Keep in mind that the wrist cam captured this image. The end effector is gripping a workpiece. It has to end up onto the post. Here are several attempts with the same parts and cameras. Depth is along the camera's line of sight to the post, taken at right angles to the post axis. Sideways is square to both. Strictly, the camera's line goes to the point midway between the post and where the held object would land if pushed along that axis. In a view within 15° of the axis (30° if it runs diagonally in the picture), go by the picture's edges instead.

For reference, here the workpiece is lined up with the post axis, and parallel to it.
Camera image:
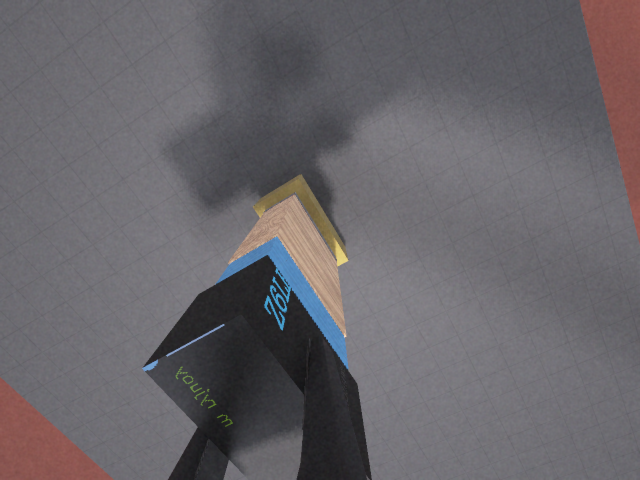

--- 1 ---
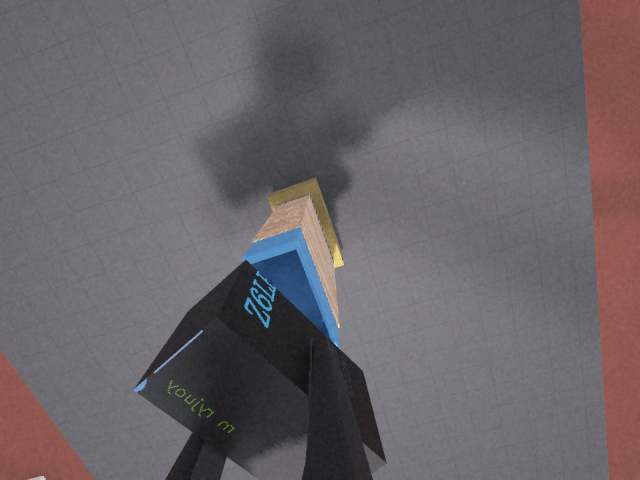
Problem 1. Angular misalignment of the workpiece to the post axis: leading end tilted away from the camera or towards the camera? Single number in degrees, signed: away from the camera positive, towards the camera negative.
0.6
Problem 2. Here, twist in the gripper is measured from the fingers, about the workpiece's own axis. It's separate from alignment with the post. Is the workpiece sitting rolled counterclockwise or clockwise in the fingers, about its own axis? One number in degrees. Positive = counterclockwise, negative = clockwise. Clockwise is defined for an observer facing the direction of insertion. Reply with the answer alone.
10.8
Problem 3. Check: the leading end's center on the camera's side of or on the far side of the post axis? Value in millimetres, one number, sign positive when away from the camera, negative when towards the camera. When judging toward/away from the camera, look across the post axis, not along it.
0.7
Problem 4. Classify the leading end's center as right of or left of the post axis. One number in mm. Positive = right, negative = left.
-2.7
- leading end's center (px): (279,342)
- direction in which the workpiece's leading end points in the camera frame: [-0.05, -0.30, 0.95]

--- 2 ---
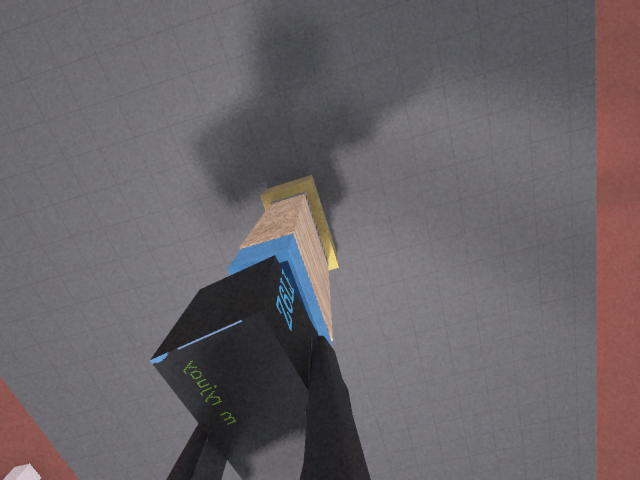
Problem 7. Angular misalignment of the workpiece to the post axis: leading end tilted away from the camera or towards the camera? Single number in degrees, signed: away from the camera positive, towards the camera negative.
1.6
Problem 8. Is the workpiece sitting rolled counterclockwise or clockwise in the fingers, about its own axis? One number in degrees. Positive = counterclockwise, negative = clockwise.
-6.0
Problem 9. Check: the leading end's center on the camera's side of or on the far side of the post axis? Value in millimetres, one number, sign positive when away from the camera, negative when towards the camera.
-0.1
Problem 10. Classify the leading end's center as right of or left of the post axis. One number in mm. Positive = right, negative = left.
-0.2
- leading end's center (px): (279,342)
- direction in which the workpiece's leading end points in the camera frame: [-0.05, -0.30, 0.95]

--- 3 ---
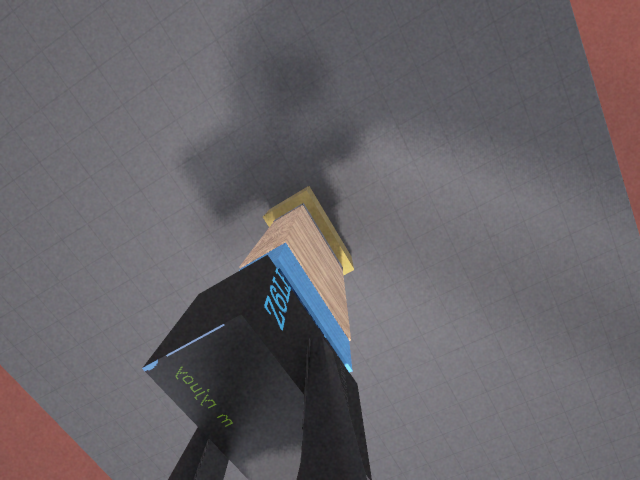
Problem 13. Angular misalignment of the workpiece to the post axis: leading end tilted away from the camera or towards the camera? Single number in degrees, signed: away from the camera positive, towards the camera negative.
-2.0
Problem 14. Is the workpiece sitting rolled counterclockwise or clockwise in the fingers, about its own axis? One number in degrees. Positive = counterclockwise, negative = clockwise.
0.0
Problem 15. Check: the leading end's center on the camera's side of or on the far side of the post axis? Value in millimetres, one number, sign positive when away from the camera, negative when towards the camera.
-3.1
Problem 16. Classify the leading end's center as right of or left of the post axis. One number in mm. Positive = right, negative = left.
-2.5
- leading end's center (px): (282,340)
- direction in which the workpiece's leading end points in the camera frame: [0.00, -0.32, 0.95]

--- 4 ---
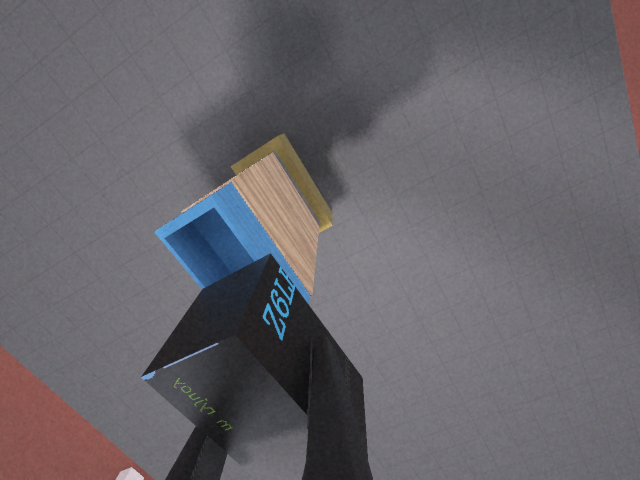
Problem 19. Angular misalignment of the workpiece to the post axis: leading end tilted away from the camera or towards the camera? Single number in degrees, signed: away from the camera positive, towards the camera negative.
-4.5
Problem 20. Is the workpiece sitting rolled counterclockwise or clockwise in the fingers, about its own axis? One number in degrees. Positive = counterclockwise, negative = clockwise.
0.3
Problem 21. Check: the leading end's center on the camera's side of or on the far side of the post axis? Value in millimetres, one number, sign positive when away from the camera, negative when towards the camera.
11.0
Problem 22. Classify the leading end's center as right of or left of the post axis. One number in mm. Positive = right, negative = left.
23.2
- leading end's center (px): (287,335)
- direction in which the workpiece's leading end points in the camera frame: [0.07, -0.44, 0.90]

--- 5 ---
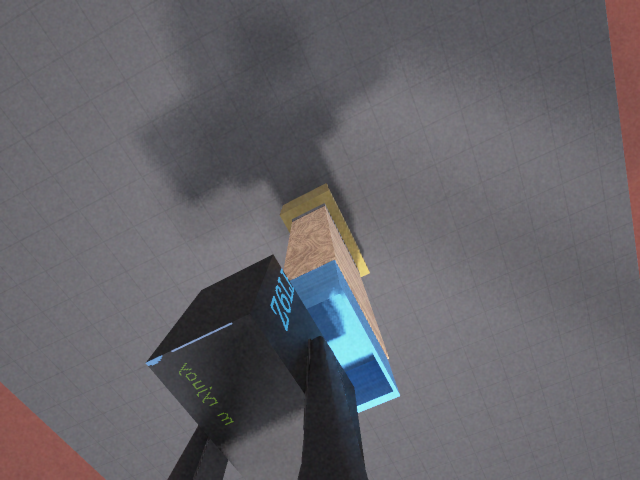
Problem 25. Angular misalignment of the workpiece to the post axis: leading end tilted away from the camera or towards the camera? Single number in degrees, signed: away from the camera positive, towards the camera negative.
1.0
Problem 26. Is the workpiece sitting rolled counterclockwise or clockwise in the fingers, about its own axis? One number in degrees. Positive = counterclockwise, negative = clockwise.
-3.2
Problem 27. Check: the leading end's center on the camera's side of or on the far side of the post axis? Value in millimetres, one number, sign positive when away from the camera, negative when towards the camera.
-9.6
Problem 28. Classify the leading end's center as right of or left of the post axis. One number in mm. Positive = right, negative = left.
-21.8
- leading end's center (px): (282,340)
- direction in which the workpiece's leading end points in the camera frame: [0.00, -0.32, 0.95]

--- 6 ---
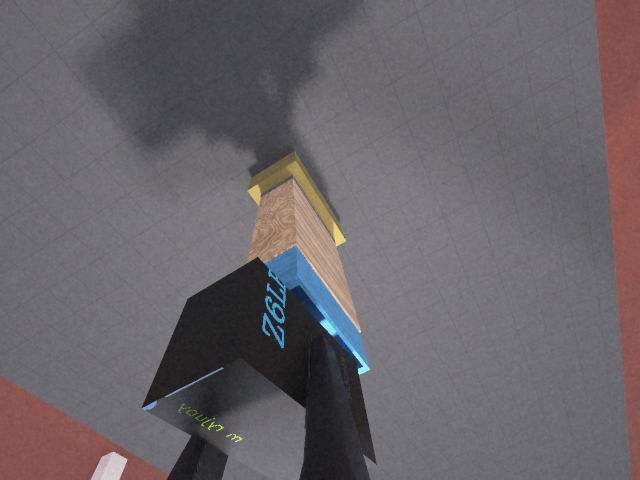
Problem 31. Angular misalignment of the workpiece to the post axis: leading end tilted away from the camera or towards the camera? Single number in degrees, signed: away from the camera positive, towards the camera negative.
-4.0
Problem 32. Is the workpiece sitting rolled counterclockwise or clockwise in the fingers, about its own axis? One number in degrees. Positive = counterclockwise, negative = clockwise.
2.5
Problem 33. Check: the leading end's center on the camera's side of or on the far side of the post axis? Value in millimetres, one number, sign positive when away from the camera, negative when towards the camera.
-9.7
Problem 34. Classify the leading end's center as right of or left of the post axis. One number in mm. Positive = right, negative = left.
-10.7
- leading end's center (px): (280,332)
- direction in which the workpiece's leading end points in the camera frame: [-0.07, -0.53, 0.85]

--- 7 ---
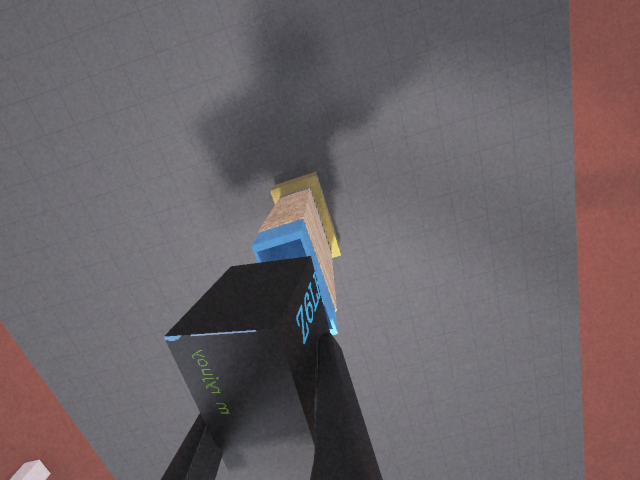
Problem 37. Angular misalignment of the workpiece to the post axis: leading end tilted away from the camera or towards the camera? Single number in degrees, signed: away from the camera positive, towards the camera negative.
-5.5
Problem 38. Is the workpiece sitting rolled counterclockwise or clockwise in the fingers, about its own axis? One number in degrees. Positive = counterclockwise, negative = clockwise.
-18.5
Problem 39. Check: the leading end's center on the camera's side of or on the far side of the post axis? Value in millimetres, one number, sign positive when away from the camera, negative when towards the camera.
-3.2
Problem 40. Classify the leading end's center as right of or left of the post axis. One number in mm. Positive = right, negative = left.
1.1
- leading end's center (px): (293,337)
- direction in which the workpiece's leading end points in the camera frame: [0.18, -0.38, 0.91]
